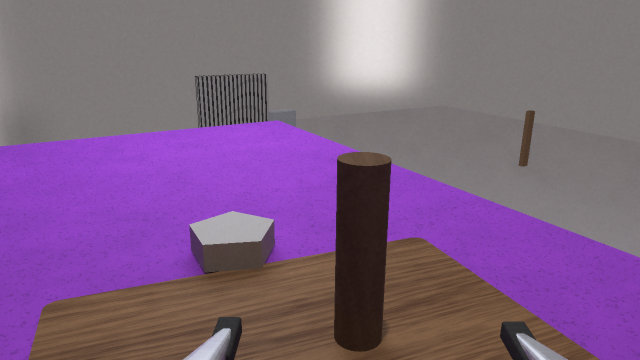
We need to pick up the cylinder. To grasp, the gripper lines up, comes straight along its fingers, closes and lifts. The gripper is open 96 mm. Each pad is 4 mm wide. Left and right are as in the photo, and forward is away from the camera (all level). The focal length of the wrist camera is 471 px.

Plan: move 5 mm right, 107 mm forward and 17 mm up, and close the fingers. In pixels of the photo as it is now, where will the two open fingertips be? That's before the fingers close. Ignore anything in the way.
(278, 188) and (445, 191)

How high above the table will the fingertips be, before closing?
102 mm

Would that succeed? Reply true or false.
true
